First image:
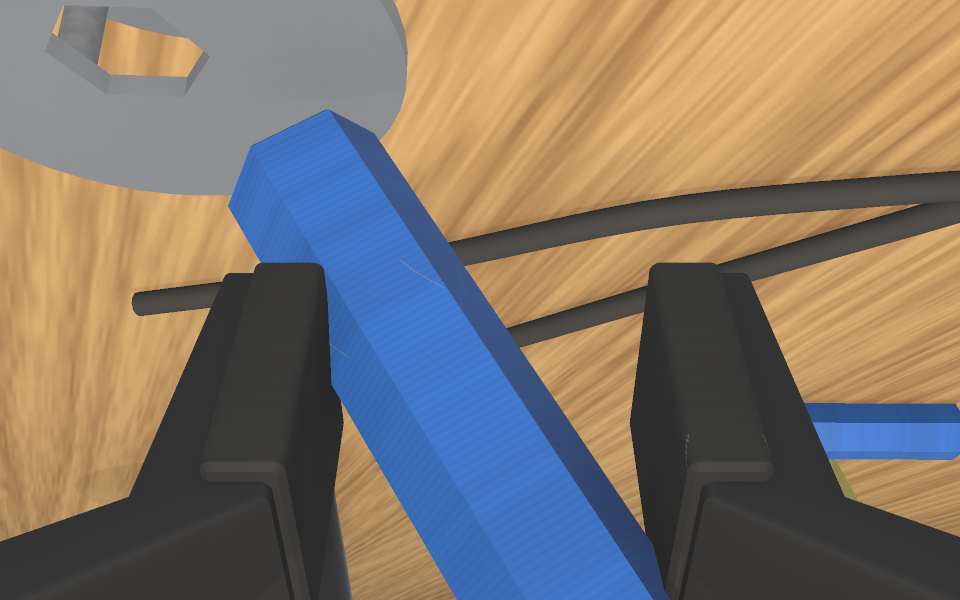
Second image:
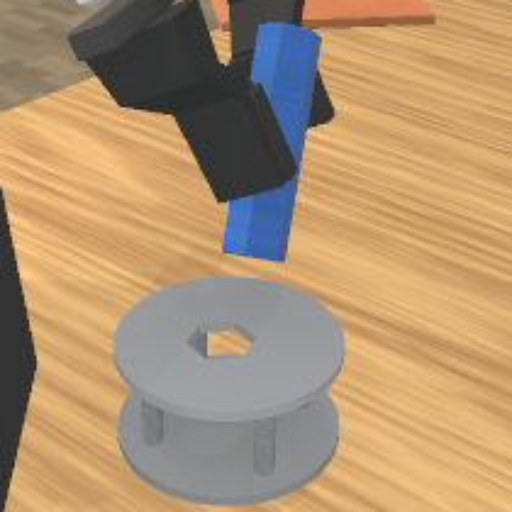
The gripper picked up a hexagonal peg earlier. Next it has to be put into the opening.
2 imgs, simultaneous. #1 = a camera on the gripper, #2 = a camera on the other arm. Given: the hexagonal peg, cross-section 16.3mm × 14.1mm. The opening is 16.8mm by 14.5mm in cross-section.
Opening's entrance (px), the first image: (127, 53)
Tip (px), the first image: (300, 166)
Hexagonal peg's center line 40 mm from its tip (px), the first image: (514, 506)
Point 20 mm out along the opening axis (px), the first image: (96, 225)
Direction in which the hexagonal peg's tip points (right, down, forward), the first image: [-0.52, -0.77, 0.37]
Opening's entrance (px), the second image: (221, 339)
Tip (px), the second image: (253, 257)
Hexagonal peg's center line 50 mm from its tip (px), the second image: (286, 55)
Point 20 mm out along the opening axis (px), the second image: (221, 268)
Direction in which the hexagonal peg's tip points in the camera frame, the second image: [-0.16, 0.99, -0.02]
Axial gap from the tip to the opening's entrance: 12 mm
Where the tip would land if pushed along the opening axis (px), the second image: (252, 300)
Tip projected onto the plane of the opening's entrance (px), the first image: (309, 63)
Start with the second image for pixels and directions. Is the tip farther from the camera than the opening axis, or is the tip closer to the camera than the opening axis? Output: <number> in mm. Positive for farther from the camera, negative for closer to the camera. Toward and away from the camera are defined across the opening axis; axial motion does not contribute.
17
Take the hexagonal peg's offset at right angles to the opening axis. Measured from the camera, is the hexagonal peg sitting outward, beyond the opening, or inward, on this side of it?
Outward
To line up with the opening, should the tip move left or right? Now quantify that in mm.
Left, 7 mm
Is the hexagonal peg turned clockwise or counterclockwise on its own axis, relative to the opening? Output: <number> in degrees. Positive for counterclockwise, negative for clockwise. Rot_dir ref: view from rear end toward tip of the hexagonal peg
3
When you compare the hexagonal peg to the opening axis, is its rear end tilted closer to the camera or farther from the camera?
Farther
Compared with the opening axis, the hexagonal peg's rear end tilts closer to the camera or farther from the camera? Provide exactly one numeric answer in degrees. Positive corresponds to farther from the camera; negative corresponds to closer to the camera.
30
